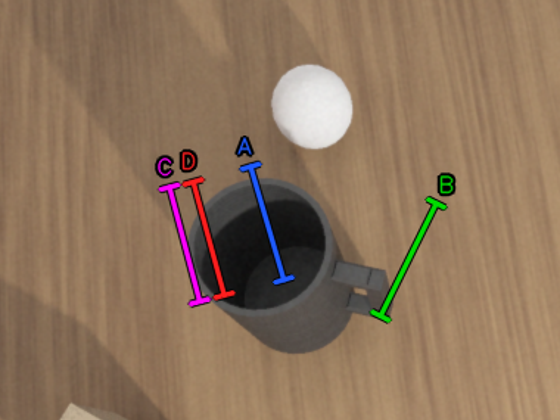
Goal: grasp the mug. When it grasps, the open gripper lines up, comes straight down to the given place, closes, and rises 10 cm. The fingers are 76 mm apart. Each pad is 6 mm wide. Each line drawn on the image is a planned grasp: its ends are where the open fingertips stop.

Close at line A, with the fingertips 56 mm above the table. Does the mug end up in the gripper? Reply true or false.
true
